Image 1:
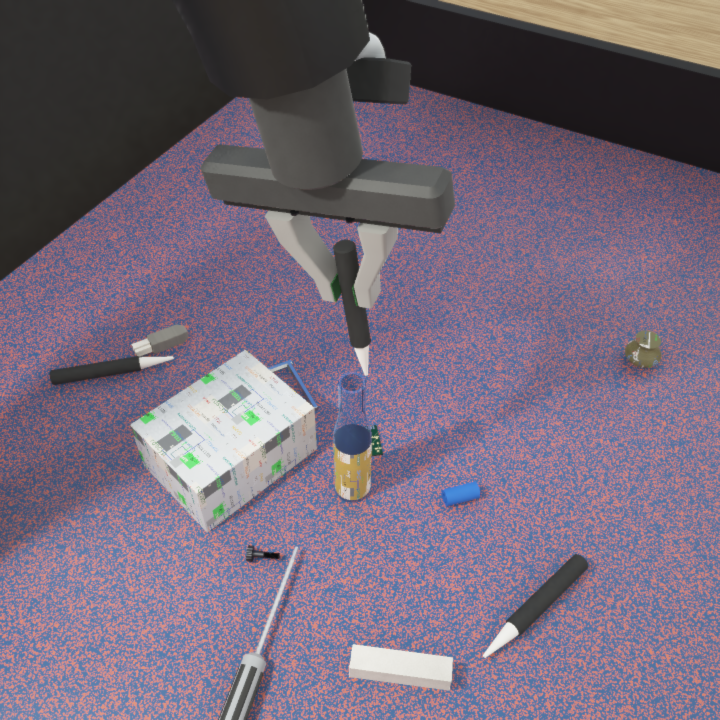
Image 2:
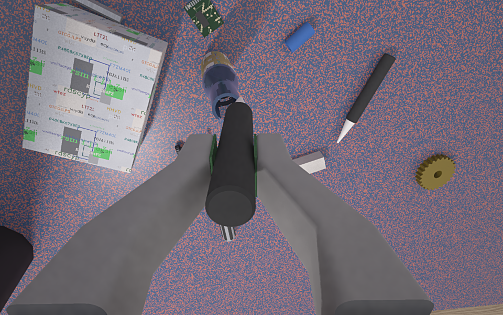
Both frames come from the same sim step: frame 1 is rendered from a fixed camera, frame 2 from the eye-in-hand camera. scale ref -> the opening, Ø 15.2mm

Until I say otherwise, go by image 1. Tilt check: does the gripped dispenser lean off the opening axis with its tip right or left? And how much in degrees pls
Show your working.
Tip at [366, 374]
50 mm back along its center line: [356, 318]
If it were straight, that would be at [367, 322]
The difference has a component of 10.4 px left
At about 1.58 px/mm, that's 10.4 / 1.58 = 6.6 mm
Its tail end leans asin(6.6 / 50) = 8° that way, so its tip points right
Answer: 8° right
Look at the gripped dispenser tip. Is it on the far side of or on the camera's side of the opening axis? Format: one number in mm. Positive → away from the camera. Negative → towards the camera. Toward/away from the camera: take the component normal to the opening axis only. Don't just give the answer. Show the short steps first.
Image 1: tip at [366, 374], opening at [352, 382]
Image 2: tip at [240, 98], opening at [227, 108]
Let g be the gap along the axis, d the offset away from image 1's camera, and s the offset to the right in image 1
s ≈ 9.6 mm
In image 1 it looks 5.3 mm out along the axis: 0.65 g + 0.76 d - 0.01 s = 5.3
In image 2 it looks -3.6 mm out along the axis: 0.33 g - 0.93 d - 0.16 s = -3.6
Solving: g = 4.0 mm, d = 3.7 mm
Answer: 3.7
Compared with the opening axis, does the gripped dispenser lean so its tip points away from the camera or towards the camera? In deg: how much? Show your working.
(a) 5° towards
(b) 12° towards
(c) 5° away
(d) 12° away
Tip at [366, 374]
50 mm back along its center line: [356, 318]
If it were straight, that would be at [367, 322]
The difference has a component of 4.9 px away from the camera
At about 1.12 px/mm, that's 4.9 / 1.12 = 4.4 mm
Its tail end leans asin(4.4 / 50) = 5° that way, so its tip points towards the camera
Answer: a
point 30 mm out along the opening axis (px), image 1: [352, 352]
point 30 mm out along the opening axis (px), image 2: [233, 127]
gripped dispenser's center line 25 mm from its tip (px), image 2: [239, 111]
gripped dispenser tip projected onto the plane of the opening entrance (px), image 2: [239, 96]
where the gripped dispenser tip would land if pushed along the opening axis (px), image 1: [366, 378]
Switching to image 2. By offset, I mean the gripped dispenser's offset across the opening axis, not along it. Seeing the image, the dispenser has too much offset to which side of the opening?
The right
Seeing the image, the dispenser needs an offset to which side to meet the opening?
The left
